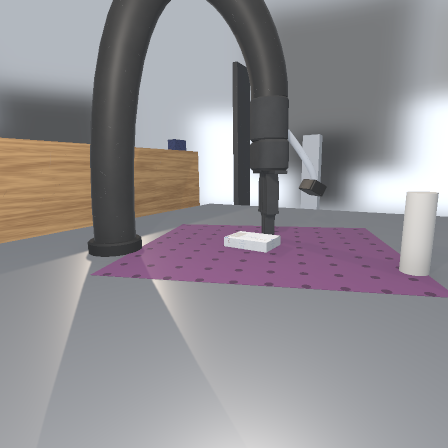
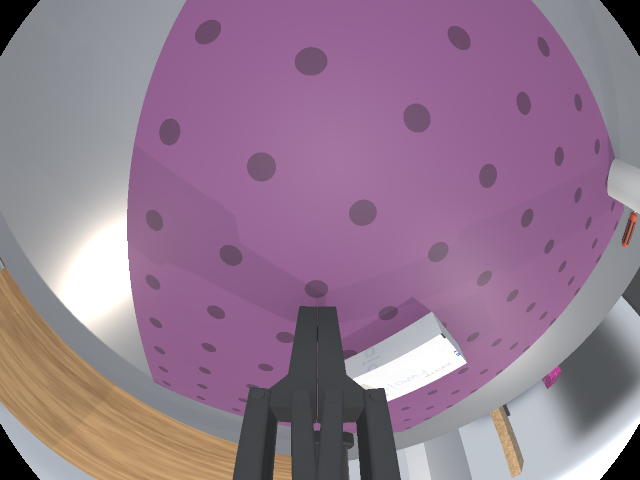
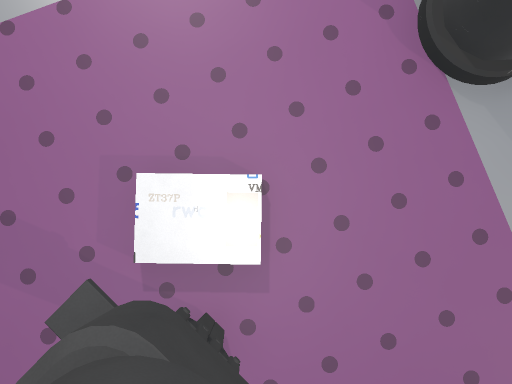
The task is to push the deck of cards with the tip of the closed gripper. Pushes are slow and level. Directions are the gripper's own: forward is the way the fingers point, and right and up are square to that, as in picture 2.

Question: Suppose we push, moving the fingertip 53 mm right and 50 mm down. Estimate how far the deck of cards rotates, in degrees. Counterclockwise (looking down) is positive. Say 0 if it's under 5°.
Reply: 0

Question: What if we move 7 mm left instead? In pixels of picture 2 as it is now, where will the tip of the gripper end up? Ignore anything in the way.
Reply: [303, 320]
